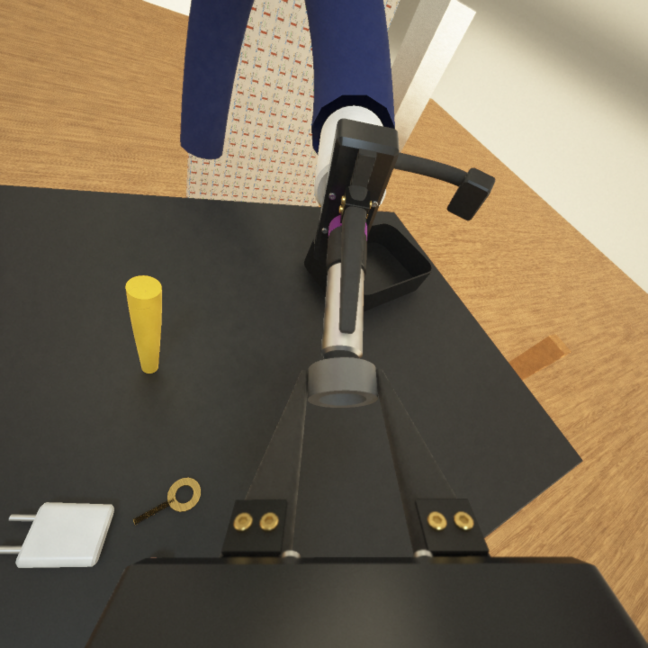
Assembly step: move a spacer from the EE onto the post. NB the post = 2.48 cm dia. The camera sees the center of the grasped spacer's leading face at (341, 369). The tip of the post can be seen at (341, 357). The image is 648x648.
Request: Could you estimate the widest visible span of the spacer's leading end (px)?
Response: 67
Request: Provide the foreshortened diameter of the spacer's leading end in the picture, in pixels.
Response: 22
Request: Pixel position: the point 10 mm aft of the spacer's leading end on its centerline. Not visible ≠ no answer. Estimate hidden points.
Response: (342, 386)
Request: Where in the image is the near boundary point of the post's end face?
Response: (341, 350)
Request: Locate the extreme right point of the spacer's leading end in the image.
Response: (375, 368)
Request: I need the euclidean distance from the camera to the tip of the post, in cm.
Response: 19.4 cm
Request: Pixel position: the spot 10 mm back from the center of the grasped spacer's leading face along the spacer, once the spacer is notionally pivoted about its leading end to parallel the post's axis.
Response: (340, 386)
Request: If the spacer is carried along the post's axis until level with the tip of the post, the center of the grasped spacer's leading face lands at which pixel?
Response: (342, 354)
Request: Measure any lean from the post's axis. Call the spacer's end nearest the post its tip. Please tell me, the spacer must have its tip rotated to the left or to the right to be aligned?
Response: To the right.
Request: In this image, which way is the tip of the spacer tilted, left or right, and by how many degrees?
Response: Left, 4 degrees
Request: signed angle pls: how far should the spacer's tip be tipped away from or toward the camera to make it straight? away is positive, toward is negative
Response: +2°
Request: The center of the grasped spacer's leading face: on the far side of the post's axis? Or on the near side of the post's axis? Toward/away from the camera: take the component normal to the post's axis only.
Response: near side
